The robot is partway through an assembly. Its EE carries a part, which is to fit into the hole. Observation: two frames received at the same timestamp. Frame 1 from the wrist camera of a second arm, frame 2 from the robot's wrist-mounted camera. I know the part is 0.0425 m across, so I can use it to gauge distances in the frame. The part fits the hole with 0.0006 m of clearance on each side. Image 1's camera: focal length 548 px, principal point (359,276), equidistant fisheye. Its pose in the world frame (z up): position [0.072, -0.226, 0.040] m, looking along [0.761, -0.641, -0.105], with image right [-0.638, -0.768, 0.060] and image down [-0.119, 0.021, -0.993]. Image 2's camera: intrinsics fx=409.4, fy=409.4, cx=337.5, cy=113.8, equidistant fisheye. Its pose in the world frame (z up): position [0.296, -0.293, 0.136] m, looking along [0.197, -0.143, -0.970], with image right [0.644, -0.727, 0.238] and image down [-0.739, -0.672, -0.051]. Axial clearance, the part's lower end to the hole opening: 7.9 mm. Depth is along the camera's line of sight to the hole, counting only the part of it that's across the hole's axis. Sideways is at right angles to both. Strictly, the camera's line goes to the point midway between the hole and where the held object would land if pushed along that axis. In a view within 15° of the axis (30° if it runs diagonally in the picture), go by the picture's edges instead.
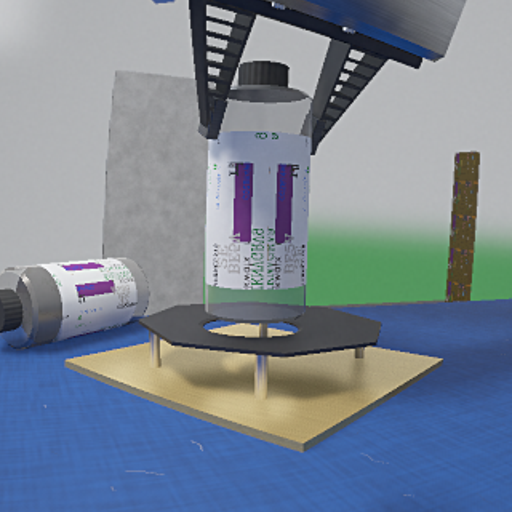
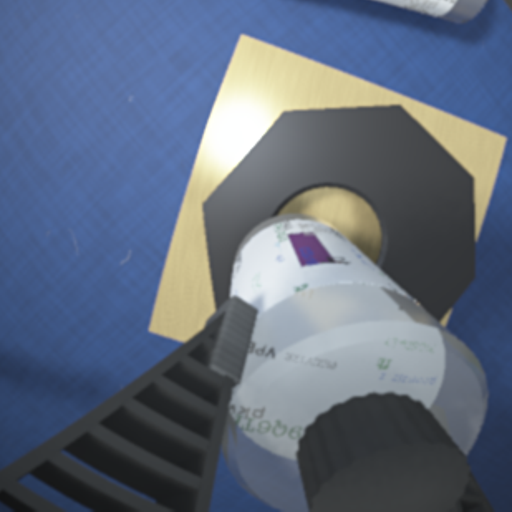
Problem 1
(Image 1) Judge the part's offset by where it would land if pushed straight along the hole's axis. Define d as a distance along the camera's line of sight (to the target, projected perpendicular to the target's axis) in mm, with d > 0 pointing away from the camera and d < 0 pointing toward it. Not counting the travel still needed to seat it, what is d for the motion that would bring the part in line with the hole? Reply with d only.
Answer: 15.2

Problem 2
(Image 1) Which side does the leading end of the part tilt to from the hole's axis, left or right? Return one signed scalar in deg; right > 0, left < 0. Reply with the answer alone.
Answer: 1.4

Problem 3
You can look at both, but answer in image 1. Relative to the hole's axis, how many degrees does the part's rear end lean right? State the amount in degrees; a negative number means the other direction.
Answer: -1.4
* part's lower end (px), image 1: (255,314)
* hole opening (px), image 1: (251,324)
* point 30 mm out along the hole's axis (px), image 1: (253,258)
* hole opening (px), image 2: (327,245)
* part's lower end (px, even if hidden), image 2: (294,270)
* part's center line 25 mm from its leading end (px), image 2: (303,295)
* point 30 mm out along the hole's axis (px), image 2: (348,269)
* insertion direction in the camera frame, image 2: [-0.24, 0.05, 0.97]
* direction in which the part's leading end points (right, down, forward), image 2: [-0.21, 0.07, 0.97]
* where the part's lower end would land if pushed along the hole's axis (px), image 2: (291,264)
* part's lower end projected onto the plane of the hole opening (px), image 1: (255,332)

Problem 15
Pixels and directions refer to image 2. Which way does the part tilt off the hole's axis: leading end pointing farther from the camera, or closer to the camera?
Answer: farther

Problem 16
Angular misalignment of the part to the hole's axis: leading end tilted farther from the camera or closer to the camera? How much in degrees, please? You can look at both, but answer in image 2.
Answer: 1.6 deg farther
